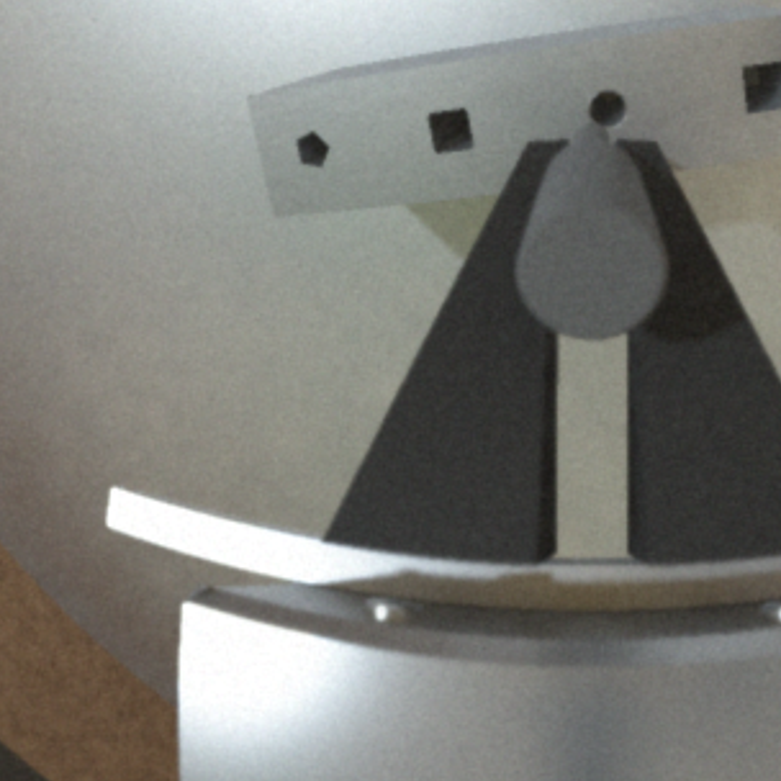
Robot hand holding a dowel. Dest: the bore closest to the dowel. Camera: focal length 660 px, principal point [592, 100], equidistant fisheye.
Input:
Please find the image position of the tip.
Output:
[592, 140]

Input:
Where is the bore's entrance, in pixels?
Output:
[607, 109]

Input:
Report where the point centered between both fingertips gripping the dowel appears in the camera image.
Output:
[592, 151]

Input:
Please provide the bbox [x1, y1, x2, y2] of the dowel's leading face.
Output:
[574, 122, 609, 157]

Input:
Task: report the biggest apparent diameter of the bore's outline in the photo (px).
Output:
37 px

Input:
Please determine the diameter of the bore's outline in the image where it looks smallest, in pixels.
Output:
36 px

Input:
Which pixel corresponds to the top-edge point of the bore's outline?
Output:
[607, 91]

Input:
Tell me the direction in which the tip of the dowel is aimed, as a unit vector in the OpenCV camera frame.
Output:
[0.00, -0.09, 1.00]

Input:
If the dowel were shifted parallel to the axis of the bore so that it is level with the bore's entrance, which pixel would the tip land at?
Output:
[594, 126]

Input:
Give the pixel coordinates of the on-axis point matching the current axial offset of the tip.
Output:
[606, 122]

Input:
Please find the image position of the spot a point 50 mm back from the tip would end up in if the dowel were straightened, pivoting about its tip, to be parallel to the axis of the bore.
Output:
[575, 235]

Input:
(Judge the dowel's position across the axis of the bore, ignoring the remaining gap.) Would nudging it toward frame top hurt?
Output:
No

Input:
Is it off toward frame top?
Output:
No

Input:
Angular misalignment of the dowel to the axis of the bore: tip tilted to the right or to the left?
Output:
left

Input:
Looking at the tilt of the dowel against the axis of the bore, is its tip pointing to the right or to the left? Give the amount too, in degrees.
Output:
left, 2°

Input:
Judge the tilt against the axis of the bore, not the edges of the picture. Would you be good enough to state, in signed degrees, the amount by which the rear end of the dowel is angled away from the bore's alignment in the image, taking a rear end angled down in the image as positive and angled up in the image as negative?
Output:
-4°
